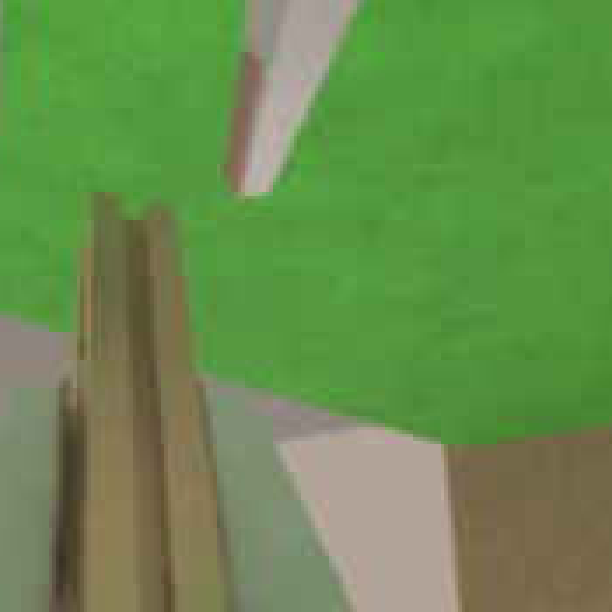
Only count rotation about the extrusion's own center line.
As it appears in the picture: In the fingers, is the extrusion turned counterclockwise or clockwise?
Clockwise
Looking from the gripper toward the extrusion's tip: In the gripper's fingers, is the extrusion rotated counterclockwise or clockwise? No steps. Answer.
Clockwise
